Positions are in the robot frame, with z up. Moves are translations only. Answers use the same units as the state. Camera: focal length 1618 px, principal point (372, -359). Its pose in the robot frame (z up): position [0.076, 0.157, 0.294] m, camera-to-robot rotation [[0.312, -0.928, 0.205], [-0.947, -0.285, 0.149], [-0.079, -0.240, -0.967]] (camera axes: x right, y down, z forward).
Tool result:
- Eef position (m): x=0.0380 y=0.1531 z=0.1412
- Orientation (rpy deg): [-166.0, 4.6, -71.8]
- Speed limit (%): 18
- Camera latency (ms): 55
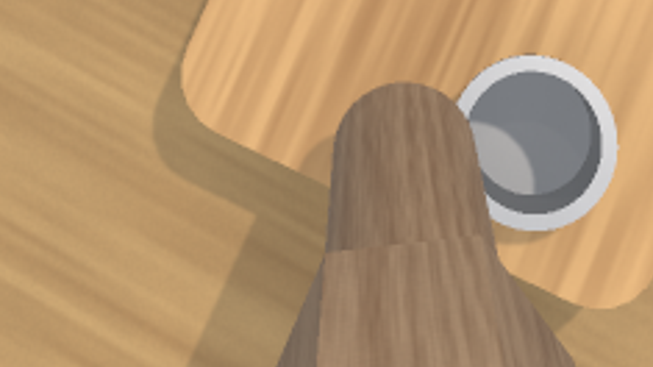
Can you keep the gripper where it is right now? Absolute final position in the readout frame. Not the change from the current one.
x=0.0380 y=0.1531 z=0.1412
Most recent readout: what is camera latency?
55 ms
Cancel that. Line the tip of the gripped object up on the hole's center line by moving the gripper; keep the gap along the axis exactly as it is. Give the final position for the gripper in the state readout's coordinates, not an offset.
x=0.0440 y=0.1359 z=0.1412
